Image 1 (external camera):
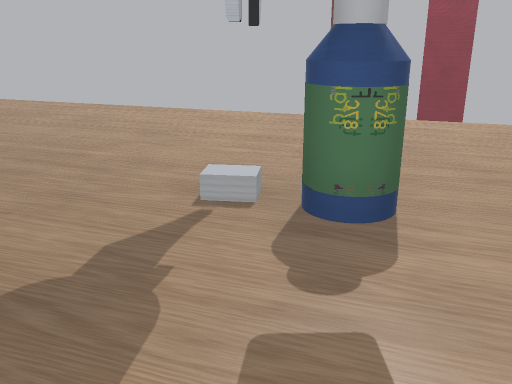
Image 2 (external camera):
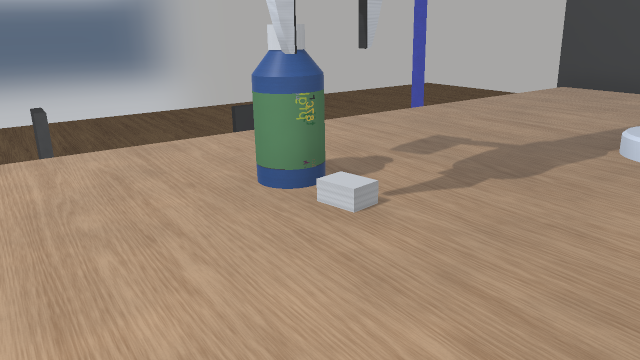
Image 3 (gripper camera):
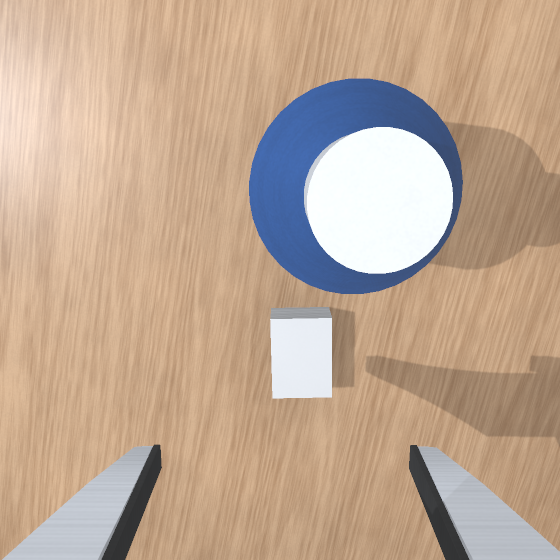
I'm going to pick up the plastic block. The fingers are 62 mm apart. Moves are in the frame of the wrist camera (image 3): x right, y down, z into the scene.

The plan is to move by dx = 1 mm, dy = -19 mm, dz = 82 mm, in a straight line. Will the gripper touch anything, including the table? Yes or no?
No

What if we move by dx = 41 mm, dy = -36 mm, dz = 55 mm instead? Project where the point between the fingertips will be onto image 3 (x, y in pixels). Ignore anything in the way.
(400, 303)

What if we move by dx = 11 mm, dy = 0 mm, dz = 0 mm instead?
(327, 455)

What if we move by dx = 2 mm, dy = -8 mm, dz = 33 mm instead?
(289, 396)

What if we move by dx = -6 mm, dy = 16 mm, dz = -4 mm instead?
(261, 525)
